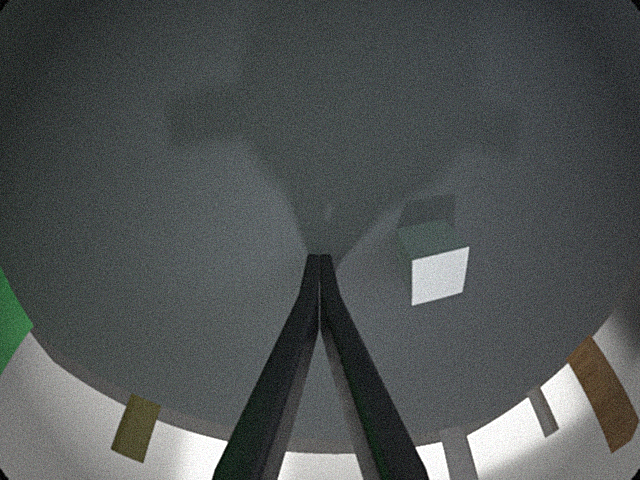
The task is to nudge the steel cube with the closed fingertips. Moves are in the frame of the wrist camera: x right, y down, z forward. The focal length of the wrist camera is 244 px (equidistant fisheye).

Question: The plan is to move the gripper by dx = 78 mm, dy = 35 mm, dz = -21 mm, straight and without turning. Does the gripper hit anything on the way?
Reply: Yes.

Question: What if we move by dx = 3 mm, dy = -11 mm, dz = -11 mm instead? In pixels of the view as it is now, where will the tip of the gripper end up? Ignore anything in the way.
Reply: (327, 248)
